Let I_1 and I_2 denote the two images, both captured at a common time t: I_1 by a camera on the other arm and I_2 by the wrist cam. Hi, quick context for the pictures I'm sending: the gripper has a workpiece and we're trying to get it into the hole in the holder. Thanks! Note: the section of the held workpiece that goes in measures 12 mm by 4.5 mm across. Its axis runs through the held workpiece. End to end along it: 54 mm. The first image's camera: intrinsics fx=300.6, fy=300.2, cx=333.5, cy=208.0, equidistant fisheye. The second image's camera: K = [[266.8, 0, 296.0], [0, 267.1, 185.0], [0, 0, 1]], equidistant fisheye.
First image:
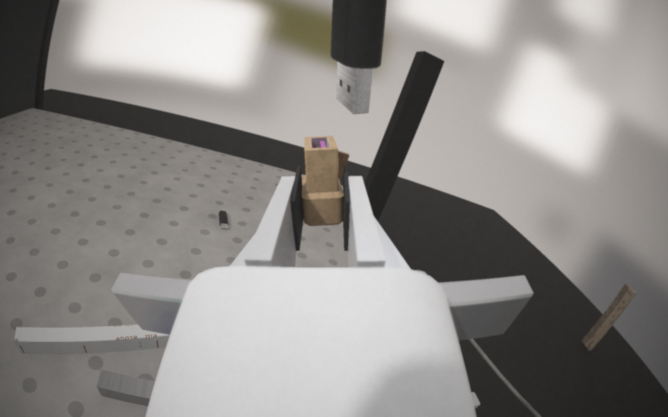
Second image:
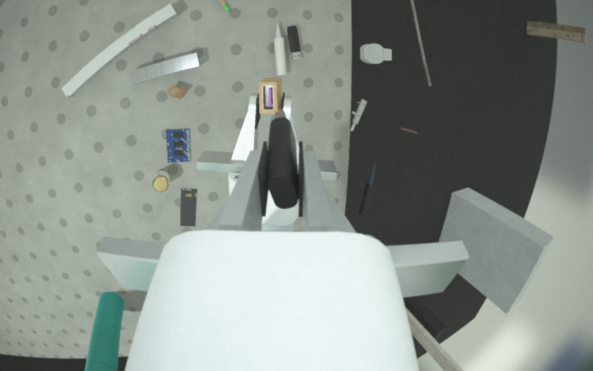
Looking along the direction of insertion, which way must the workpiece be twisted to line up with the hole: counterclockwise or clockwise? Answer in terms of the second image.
clockwise

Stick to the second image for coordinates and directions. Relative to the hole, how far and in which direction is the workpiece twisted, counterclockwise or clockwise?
It's twisted 15° counterclockwise.

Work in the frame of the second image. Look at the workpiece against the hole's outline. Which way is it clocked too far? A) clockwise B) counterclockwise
B

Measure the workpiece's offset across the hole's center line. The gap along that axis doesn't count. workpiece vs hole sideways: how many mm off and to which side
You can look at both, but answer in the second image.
8.0 mm, right

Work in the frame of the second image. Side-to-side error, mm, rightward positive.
8.0 mm

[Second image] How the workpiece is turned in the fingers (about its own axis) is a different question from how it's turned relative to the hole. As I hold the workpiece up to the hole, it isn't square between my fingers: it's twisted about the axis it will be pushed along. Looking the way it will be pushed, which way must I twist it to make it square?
Clockwise

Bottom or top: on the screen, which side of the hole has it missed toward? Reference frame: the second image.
bottom

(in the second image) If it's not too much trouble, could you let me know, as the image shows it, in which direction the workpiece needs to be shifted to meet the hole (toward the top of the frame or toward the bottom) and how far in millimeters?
Toward the top of the frame, 10.6 mm

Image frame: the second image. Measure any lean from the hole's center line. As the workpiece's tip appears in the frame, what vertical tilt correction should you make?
Tip tilted down

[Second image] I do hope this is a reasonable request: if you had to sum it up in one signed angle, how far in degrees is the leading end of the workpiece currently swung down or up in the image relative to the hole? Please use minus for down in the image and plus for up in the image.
+14°

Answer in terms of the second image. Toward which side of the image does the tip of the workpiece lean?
Left
